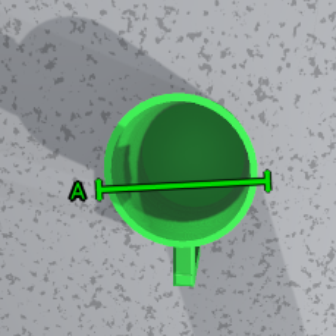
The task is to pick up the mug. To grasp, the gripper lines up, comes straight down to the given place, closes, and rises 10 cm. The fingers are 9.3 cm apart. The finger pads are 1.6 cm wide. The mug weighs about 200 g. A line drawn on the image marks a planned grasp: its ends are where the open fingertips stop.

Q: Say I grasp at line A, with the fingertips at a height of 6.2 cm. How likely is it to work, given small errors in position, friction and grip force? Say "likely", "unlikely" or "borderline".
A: likely
